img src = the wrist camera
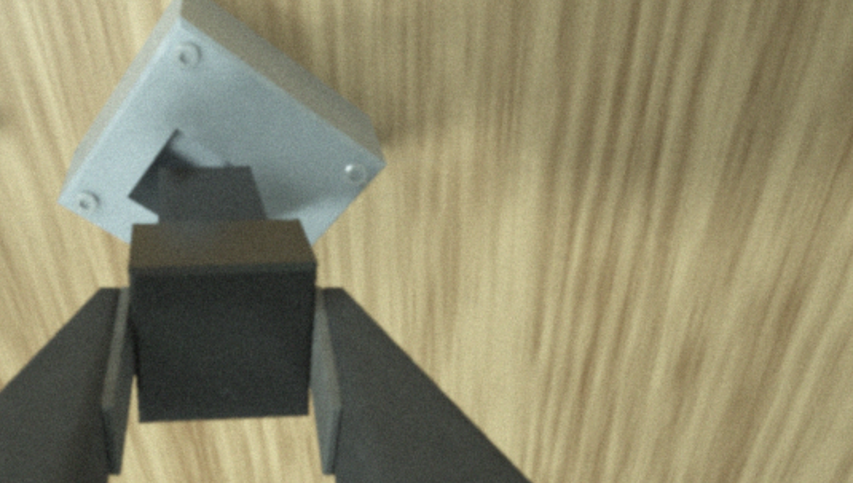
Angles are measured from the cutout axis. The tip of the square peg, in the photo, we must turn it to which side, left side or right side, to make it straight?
right
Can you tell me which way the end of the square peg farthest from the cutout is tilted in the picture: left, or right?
Right
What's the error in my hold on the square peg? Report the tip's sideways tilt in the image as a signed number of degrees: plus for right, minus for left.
-3°
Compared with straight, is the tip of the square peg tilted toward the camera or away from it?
The tip is tilted 10° away from the camera.
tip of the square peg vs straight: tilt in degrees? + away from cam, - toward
+10°
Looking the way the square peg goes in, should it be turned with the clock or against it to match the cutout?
With it
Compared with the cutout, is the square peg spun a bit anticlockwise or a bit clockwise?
anticlockwise
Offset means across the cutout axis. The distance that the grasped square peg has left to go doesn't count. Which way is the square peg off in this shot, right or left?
It's off to the right.
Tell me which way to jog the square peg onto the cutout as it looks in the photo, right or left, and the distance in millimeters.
Left, 4 millimeters
